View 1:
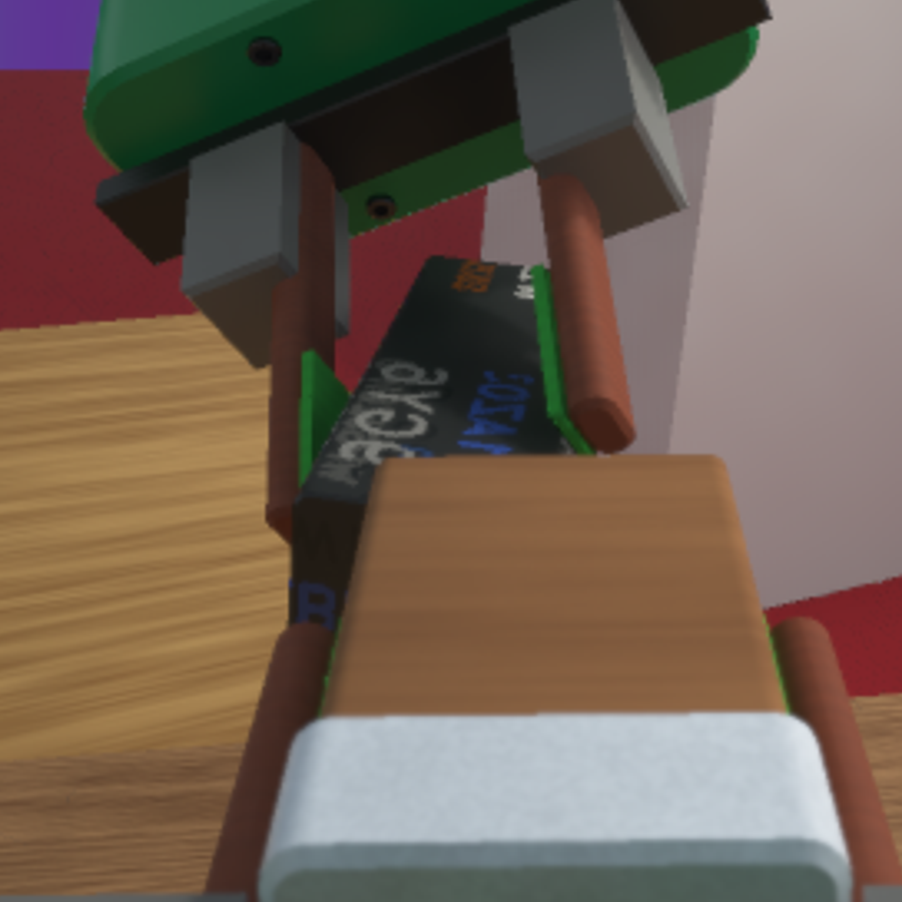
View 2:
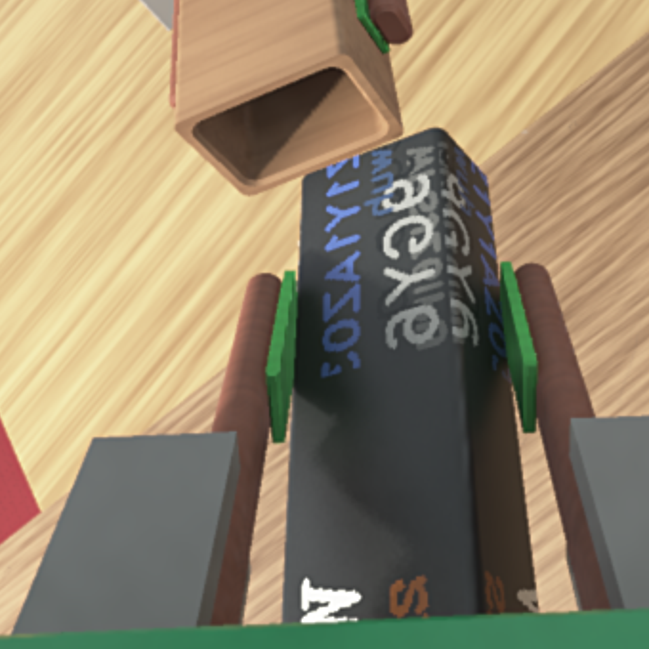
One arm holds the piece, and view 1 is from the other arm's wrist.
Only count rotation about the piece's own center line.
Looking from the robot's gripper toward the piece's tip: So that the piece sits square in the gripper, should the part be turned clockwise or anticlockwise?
clockwise
